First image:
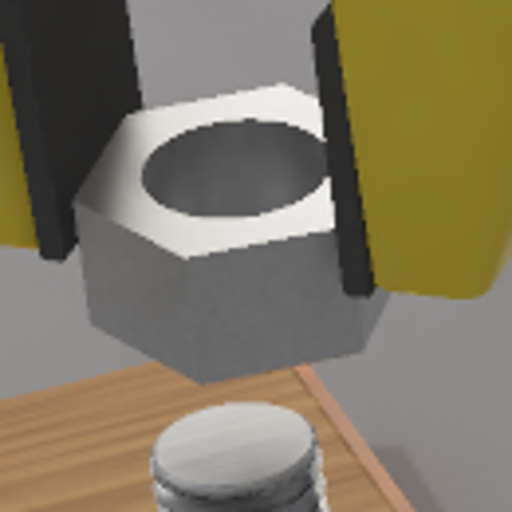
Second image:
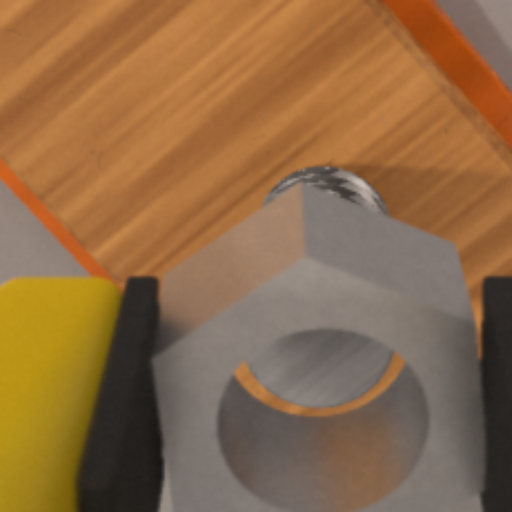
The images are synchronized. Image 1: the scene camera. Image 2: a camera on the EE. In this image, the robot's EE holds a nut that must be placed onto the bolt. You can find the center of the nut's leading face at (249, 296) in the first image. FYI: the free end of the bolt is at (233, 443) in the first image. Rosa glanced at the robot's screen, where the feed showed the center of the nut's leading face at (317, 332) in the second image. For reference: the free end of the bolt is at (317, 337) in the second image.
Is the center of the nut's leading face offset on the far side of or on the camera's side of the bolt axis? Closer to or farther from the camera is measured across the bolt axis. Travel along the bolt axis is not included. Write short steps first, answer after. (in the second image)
The second image: leading end at (317, 332), bolt at (317, 337)
The first image: leading end at (249, 296), bolt at (233, 443)
Let g be the gap along the axis, d the offset away from the second image's camera, and s the offset to the right in the second image
s ≈ 0.0 mm
In the second image it looks -0.4 mm out along the axis: 0.46 g + 0.89 d = -0.4
In the first image it looks 9.8 mm out along the axis: 0.86 g - 0.44 d - 0.25 s = 9.8
Solving: g = 8.8 mm, d = -5.0 mm
Final answer: camera's side

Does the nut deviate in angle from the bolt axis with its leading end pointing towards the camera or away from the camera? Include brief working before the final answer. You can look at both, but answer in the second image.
If it were straight, the nut would be seen about 27° from end-on
It's seen about 31° from end-on
Its back end leans 31 - 27 = 4° away from the camera, so its leading end points towards the camera
Final answer: towards

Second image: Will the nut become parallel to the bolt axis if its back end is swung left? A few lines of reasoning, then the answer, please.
Leading end at (317, 332)
10 mm back along its center line: (323, 422)
If it were straight, that would be at (313, 411)
The difference has a component of 10.2 px right
At about 16.7 px/mm, that's 10.2 / 16.7 = 0.6 mm
Its back end leans asin(0.6 / 10) = 3° that way, so its leading end points left
Final answer: yes
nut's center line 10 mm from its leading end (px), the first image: (236, 170)
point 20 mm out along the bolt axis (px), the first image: (197, 181)
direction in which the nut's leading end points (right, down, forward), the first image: [0.10, 0.81, 0.58]
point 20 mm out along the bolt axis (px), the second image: (309, 498)
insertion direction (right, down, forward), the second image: [0.02, -0.17, 0.99]
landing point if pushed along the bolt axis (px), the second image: (320, 274)
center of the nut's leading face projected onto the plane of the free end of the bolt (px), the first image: (264, 407)
